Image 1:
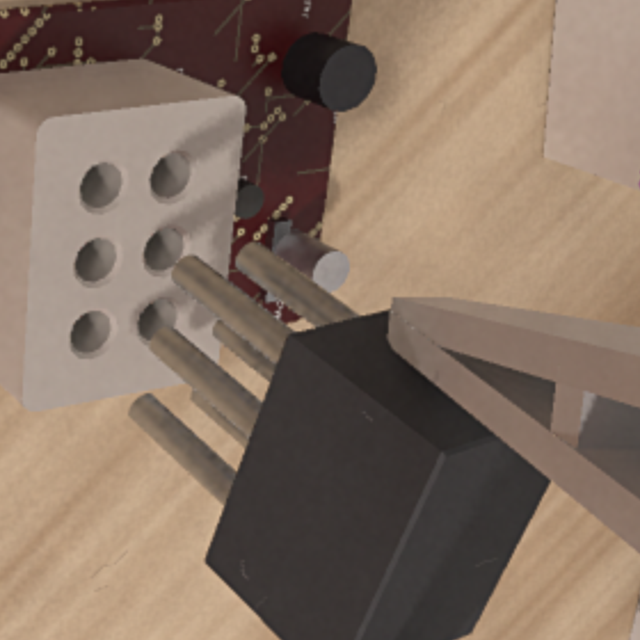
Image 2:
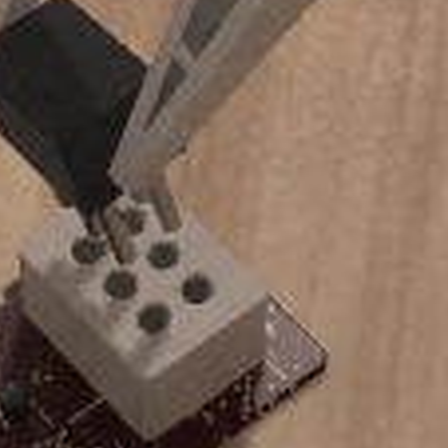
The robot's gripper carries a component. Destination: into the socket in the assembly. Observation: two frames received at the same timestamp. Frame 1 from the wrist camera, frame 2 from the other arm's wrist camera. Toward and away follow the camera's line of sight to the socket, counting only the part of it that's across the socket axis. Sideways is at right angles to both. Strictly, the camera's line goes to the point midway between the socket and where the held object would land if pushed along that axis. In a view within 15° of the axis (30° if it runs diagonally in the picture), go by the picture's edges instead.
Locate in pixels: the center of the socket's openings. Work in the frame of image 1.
(132, 256)

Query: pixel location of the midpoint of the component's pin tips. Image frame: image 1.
(194, 332)

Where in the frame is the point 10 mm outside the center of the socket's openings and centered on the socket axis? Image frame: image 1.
(191, 294)

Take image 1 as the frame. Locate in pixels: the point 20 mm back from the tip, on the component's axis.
(353, 464)

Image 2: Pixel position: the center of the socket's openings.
(141, 268)

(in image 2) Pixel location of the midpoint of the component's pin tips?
(119, 211)

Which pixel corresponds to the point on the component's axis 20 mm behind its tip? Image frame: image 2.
(80, 118)

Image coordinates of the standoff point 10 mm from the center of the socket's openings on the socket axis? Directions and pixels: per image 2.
(139, 227)

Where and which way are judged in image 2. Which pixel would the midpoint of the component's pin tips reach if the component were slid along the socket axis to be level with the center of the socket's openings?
(121, 254)

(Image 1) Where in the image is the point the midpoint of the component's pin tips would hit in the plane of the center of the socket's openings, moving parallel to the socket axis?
(134, 291)

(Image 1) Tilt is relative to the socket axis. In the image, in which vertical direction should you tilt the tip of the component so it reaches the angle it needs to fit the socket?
Down

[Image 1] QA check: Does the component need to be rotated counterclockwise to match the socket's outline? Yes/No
Yes

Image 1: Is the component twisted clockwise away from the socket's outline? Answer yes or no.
Yes

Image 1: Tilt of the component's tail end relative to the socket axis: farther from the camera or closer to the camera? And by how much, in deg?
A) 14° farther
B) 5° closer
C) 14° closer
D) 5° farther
A

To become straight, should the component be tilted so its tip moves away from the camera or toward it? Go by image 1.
It should be tilted so its tip moves away from the camera.

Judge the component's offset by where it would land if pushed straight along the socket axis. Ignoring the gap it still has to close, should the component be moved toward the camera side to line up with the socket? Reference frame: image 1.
Yes

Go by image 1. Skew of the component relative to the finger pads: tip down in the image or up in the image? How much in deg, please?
19° up
